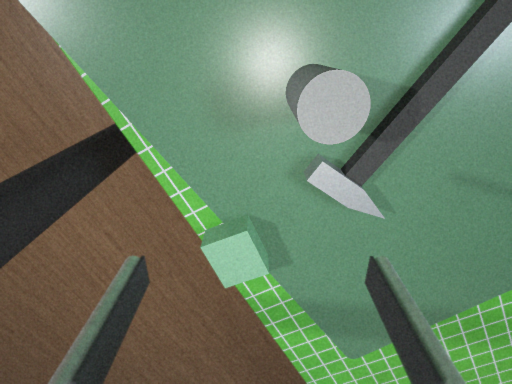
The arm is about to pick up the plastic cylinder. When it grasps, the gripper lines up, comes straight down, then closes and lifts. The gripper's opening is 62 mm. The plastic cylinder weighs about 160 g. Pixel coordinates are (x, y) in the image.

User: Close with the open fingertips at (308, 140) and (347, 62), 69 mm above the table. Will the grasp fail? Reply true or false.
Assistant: false
